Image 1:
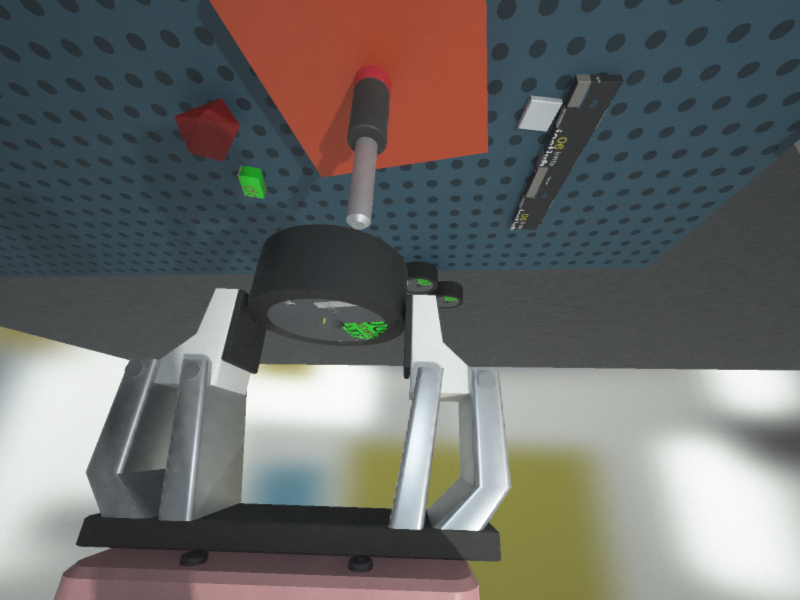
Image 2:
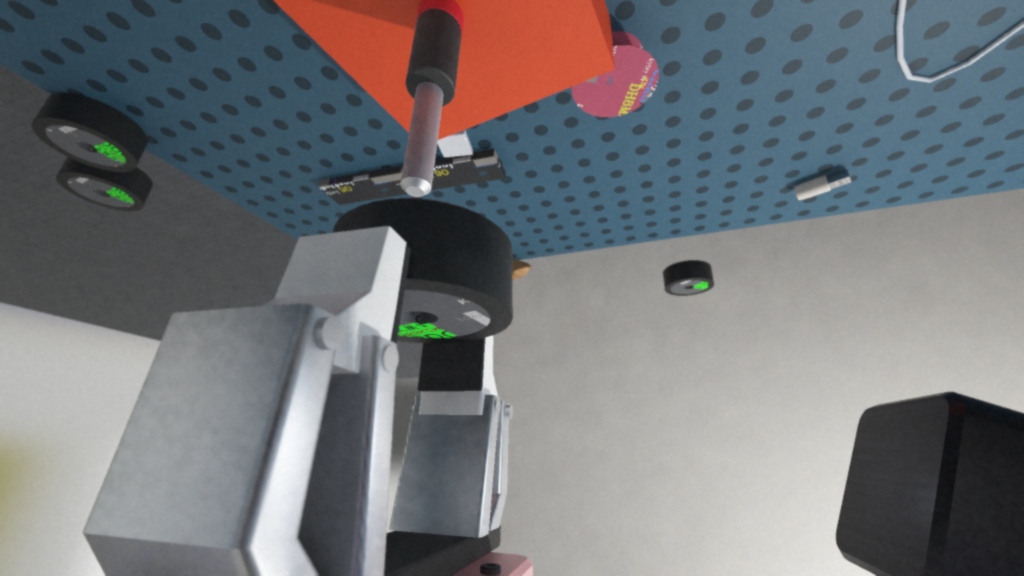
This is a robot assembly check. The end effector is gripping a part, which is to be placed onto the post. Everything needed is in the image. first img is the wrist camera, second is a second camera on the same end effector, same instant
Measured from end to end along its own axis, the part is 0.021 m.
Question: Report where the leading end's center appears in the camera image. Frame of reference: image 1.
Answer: x=337, y=267
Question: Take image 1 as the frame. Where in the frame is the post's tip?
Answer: x=358, y=225
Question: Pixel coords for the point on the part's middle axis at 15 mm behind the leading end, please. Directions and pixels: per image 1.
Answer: x=331, y=307
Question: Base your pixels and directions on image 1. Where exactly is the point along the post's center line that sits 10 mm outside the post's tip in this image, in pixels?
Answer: x=355, y=247
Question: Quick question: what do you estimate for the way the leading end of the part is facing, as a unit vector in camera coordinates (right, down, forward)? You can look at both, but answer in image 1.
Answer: [0.03, -0.91, 0.42]
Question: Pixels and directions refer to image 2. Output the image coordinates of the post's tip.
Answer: x=415, y=191
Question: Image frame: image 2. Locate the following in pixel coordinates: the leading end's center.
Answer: x=426, y=248
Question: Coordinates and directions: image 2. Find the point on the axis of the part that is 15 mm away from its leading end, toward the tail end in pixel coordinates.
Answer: x=421, y=297
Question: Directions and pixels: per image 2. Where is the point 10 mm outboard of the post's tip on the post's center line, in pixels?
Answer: x=411, y=218
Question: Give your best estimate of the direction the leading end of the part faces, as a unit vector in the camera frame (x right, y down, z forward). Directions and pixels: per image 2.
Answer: [0.00, -0.92, 0.40]
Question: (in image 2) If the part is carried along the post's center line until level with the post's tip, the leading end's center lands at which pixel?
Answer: x=434, y=180
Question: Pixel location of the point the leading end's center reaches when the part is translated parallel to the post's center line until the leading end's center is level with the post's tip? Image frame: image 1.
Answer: x=344, y=211
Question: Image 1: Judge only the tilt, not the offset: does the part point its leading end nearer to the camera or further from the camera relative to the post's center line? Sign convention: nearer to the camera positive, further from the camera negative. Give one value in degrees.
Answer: -2
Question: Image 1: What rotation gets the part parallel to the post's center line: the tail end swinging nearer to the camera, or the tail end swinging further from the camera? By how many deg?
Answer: Further, 2°
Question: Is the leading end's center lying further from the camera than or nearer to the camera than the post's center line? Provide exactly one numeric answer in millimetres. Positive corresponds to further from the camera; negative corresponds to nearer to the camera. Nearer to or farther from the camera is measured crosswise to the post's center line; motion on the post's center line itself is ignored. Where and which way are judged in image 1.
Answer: -7.6
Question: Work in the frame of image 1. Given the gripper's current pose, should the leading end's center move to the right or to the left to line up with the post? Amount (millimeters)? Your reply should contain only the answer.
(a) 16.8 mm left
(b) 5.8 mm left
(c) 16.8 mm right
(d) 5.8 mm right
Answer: d
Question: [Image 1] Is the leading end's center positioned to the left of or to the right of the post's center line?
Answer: Left
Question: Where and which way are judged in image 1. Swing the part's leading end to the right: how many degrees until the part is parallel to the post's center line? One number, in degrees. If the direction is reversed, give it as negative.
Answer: -1
